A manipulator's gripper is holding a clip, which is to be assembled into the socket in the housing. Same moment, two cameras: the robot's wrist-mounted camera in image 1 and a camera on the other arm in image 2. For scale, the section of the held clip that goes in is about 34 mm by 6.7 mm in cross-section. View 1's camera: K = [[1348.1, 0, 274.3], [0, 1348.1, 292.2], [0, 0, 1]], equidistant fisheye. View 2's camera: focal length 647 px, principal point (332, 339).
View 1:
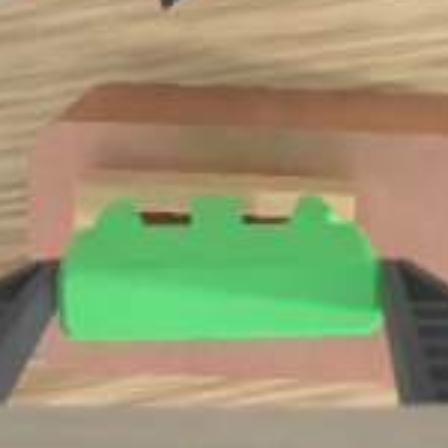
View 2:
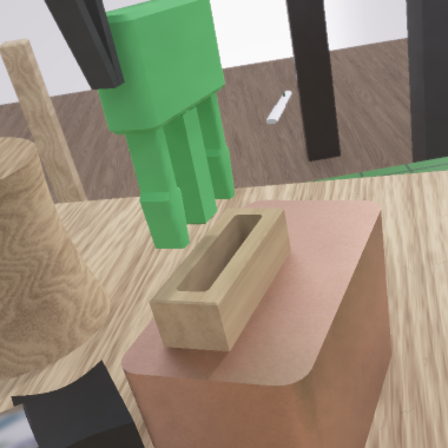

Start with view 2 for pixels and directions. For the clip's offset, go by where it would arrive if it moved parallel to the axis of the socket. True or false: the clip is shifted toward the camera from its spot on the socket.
False

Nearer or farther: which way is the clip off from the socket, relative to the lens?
Farther

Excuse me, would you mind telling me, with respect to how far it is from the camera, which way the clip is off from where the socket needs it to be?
Too far from the camera

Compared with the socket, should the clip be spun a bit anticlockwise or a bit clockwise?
clockwise

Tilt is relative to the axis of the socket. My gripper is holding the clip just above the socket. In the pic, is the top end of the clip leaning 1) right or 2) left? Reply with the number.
1

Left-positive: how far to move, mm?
-4 mm

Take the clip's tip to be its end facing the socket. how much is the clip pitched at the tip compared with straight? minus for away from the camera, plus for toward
+4°

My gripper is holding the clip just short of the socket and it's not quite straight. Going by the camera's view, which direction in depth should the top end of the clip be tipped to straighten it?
Toward the camera

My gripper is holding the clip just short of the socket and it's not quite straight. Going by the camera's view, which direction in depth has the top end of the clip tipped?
Away from the camera
